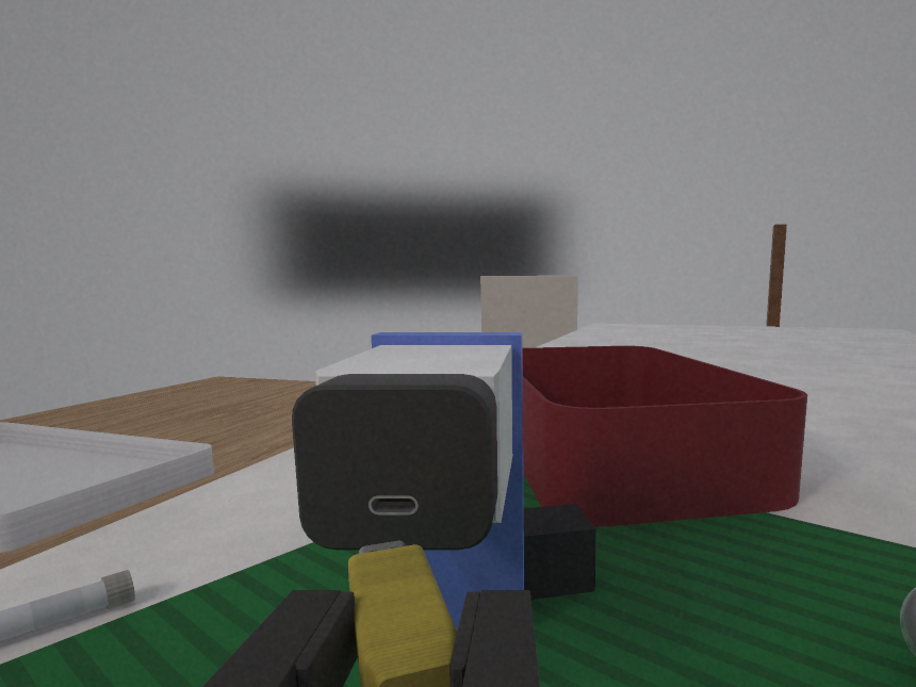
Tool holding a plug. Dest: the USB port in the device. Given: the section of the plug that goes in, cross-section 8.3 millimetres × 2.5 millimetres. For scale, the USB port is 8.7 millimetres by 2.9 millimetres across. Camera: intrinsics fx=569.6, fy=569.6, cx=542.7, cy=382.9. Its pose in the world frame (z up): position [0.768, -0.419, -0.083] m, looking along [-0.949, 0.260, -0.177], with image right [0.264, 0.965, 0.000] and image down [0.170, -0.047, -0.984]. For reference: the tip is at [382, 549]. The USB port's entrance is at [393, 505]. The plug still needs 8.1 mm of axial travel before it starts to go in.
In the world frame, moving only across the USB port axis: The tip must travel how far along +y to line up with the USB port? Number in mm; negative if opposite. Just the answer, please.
0.2

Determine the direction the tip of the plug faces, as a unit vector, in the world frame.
[-0.99, -0.11, -0.01]

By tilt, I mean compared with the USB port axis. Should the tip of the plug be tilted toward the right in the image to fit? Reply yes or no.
yes

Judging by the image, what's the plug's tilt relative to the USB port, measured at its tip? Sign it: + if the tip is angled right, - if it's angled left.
-22°

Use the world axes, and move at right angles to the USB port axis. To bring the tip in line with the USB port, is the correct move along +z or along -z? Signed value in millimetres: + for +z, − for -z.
5.2

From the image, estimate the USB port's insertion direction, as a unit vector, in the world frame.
[-0.96, 0.26, 0.00]

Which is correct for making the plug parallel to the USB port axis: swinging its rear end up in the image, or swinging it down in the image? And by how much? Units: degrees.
down, 1 degree

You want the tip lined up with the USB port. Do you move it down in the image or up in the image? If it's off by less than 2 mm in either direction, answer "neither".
up

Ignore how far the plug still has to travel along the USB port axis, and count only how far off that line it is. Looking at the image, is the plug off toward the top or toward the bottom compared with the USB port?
It's off toward the bottom of the image.
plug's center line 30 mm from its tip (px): [406, 642]
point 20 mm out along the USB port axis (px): [361, 553]
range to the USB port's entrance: 11.8 cm
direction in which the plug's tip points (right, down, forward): [-0.37, -0.15, 0.92]
